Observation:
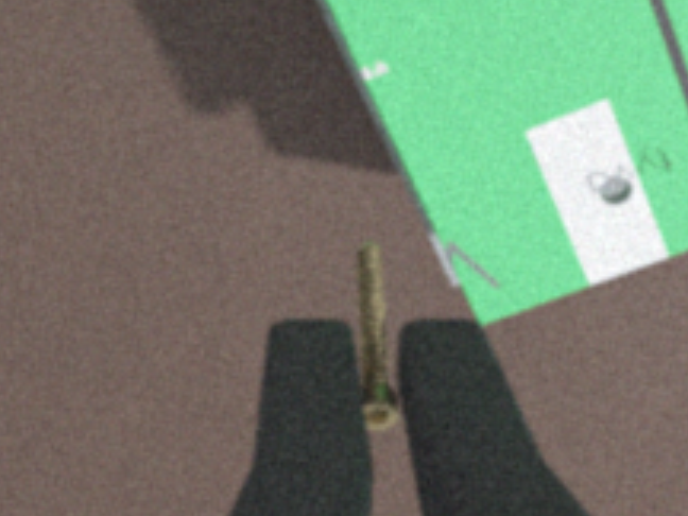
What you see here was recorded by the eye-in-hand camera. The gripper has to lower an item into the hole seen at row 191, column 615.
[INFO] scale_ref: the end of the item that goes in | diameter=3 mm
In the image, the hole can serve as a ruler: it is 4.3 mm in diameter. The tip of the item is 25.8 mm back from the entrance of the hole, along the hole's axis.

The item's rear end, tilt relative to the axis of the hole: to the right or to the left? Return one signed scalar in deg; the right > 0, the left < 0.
-4
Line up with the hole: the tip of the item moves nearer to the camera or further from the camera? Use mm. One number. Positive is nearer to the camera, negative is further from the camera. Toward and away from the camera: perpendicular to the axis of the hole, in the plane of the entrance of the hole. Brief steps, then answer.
Tip at [368, 252], hole at [615, 191]
Gap along the axis ≈ 25.8 mm
Pushed straight in, it lands at [355, 147]
Its miss has a component of 111.0 px nearer to the camera
Scale that way ≈ 6.38 px/mm
Offset = 111.0 / 6.38 = 17.4 mm
Answer: -17.4
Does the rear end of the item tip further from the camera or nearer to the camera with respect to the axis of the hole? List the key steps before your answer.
Tip at [368, 252]
20 mm back along its center line: [374, 374]
If it were straight, that would be at [382, 353]
The difference has a component of 20.1 px further from the camera
At about 7.56 px/mm, that's 20.1 / 7.56 = 2.7 mm
Its rear end leans asin(2.7 / 20) = 8° that way, so its tip points nearer to the camera
Answer: further
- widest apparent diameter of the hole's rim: 33 px
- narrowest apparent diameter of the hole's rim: 27 px
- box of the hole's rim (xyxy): [599, 177, 631, 205]
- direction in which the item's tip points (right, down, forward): [0.04, -0.62, 0.79]
